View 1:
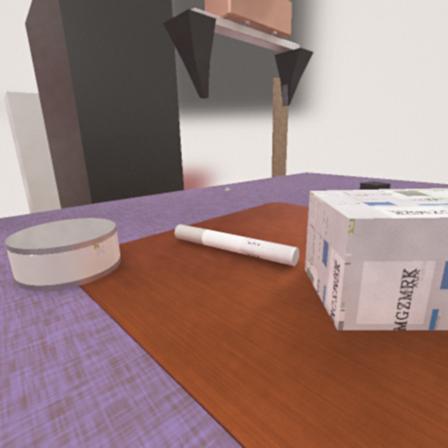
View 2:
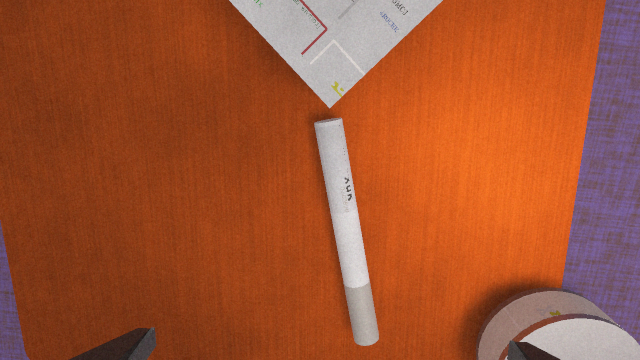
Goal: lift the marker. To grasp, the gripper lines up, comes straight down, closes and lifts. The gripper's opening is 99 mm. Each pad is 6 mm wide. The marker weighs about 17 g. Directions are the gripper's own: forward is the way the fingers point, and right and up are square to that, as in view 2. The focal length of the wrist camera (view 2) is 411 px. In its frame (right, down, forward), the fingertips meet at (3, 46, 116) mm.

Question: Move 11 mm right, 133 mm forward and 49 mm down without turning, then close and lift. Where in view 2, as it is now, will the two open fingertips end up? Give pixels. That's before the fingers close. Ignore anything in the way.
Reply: (268, 276) and (427, 282)

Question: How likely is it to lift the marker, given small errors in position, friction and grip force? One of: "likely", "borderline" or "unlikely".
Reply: likely
